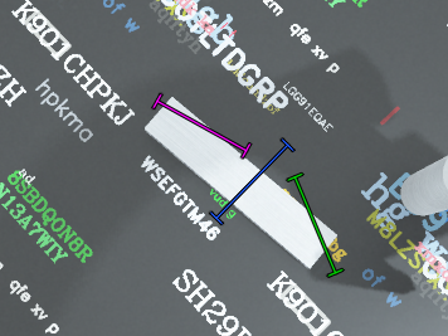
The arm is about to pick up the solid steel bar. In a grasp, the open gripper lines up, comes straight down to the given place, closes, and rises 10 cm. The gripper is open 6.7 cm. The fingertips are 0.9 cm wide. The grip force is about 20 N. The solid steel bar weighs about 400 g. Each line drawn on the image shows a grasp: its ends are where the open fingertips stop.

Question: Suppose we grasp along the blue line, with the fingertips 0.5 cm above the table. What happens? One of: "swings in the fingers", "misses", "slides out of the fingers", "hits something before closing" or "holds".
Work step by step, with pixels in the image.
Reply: Open fingertips: (216, 218) and (287, 145)
Way in: clear.
The fingers overlap it by 0.9 cm from their tips.
Width at the pads: 2.7 cm
Once gripped, the pads press on it head-on.
Weight: about 400 g
Center of mass: (239, 182), 0.5 cm horizontally from the middle of where it's gripped
The pads can hold that.
Answer: holds
